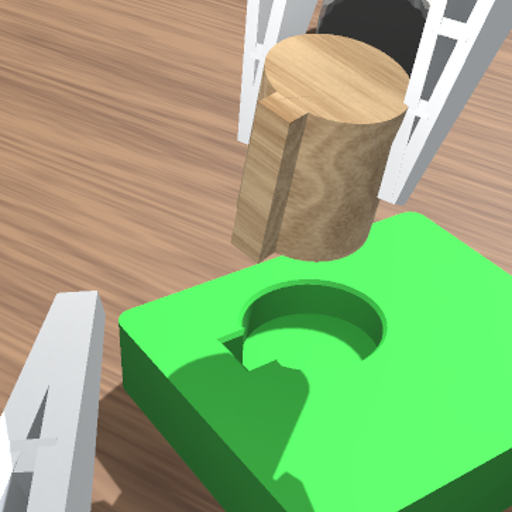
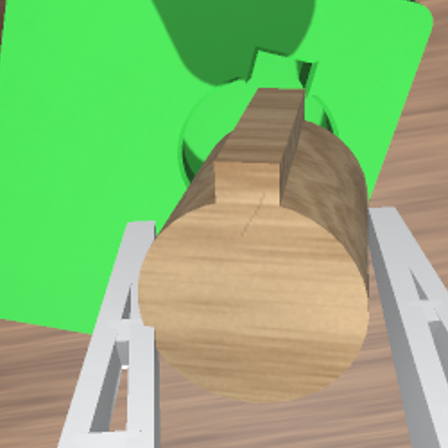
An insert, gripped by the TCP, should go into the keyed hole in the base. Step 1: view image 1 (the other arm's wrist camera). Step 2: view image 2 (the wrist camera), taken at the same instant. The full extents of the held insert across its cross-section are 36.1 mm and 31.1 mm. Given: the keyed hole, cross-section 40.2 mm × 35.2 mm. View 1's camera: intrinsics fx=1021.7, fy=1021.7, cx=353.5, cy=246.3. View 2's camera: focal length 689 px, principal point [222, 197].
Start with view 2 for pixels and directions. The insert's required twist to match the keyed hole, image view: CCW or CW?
CW
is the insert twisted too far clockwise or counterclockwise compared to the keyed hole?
counterclockwise
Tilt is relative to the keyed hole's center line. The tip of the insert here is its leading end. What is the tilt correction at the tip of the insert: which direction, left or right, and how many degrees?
Left, 12°
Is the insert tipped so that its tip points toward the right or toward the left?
Its tip points toward the right.
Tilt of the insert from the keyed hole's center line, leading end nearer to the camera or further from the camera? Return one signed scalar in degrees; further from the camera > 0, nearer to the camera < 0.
5
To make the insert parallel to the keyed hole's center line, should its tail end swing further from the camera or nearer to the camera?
further
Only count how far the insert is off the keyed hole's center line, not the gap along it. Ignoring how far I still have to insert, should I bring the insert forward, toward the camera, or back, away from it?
I should bring it back.
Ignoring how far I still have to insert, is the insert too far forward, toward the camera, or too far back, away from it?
It's too far forward.
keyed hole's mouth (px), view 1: [312, 322]
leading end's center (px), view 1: [304, 213]
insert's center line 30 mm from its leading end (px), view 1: [331, 108]
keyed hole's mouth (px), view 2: [258, 153]
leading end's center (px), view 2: [281, 198]
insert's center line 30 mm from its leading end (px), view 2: [258, 278]
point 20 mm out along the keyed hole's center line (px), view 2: [267, 189]
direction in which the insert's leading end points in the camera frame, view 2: [0.19, -0.38, 0.91]
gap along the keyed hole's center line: 32.8 mm
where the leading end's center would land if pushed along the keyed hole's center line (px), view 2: [264, 137]
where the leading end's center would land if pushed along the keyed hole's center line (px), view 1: [298, 327]
